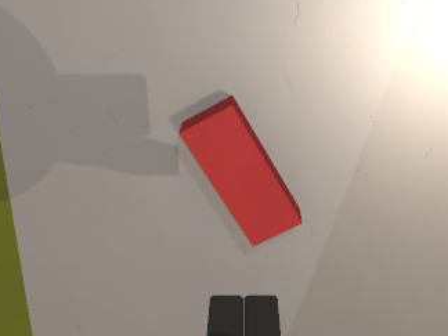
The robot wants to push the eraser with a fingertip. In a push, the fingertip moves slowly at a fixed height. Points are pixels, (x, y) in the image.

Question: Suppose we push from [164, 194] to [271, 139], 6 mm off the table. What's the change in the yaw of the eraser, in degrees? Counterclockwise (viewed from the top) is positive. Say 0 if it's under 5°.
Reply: -53
